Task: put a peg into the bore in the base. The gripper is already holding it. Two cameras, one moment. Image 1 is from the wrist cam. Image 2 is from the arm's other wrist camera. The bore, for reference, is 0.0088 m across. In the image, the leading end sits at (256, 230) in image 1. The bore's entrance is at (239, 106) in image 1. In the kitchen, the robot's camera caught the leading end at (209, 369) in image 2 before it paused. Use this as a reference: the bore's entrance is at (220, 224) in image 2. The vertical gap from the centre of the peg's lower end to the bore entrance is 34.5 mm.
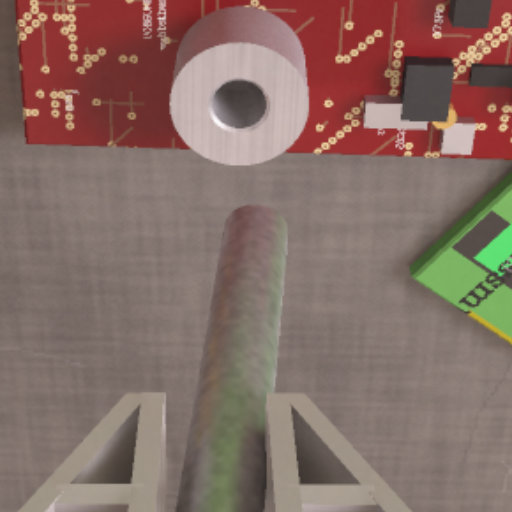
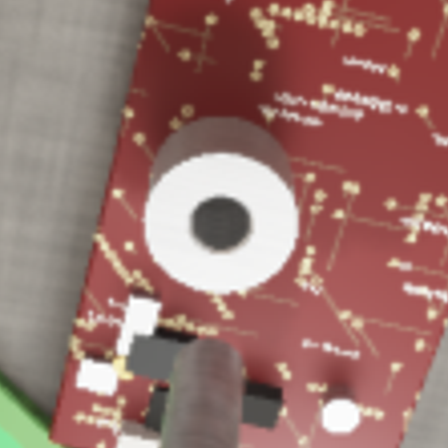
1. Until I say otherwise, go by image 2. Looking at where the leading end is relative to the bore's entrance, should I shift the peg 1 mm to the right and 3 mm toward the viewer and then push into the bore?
No. Tilt the peg's tail end 3° to the right and 5° away from the viewer, pivoting on its leading end. Then make that move, and slide it straight in.
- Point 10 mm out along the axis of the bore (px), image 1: (238, 136)
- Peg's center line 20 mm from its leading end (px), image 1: (242, 335)
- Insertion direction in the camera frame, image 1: [0.04, -0.48, 0.88]
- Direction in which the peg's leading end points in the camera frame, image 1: [0.12, -0.53, 0.84]
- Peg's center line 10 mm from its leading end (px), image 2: (203, 411)
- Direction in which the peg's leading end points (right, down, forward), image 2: [0.08, -0.33, 0.94]
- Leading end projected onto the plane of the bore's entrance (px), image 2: (212, 240)
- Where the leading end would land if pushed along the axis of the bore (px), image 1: (256, 109)
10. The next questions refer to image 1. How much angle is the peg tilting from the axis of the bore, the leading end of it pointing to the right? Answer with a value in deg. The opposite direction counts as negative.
4
